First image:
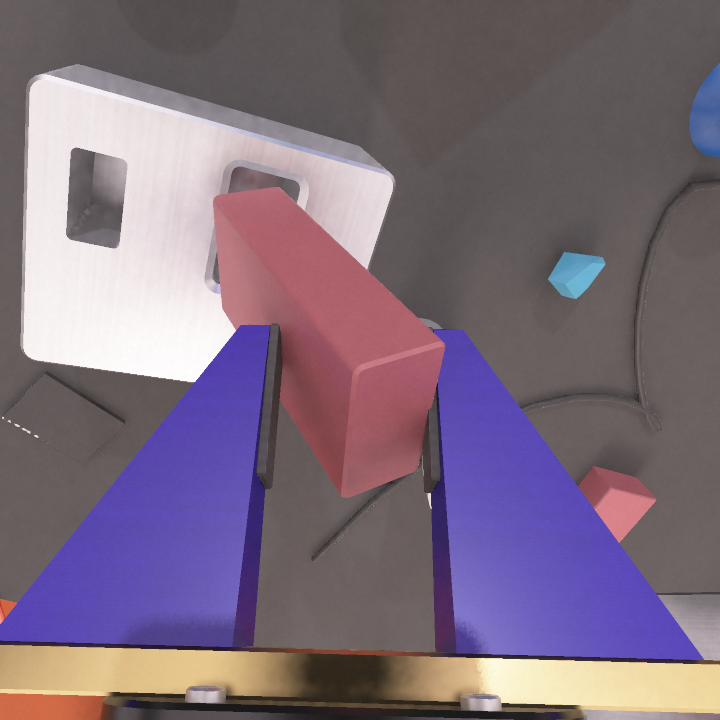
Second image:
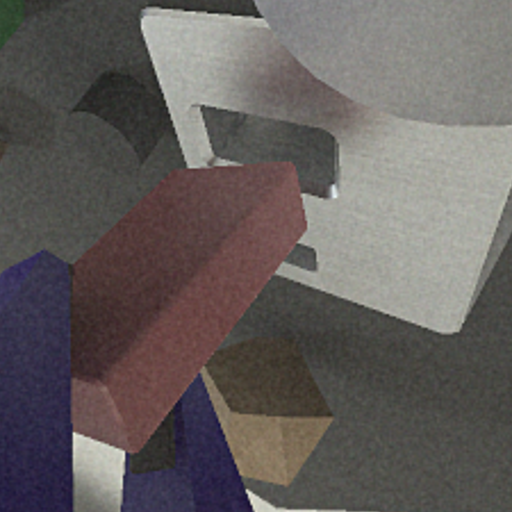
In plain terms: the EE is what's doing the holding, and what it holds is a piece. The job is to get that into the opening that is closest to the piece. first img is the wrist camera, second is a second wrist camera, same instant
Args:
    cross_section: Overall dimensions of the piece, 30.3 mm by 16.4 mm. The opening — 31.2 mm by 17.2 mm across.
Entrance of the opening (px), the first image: (255, 236)
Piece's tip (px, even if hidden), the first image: (250, 251)
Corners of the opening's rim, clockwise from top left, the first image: (233, 166), (303, 184), (274, 297), (210, 285)
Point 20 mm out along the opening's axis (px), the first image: (260, 264)
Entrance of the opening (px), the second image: (261, 151)
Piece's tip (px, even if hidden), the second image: (236, 198)
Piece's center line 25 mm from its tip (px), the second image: (176, 264)
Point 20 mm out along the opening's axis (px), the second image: (215, 221)
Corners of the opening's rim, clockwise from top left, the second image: (193, 109), (329, 137), (331, 194), (209, 163)
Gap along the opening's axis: 11.9 mm
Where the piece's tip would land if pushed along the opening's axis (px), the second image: (264, 157)
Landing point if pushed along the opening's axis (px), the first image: (248, 235)

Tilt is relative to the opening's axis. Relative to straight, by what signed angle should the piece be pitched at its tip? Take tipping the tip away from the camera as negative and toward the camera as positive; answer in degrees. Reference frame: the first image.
-10°

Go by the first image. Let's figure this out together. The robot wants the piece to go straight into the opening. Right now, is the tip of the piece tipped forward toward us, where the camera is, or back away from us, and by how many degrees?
Forward toward us, 10 degrees.

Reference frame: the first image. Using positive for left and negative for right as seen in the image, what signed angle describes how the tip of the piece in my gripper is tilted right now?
17°

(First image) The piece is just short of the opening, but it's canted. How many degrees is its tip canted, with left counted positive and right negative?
+17°

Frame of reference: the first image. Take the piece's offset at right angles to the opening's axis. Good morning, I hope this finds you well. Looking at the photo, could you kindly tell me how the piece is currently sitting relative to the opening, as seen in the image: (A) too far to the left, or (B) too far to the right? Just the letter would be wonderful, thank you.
A

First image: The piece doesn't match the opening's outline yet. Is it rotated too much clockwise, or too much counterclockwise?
It's rotated too much counterclockwise.
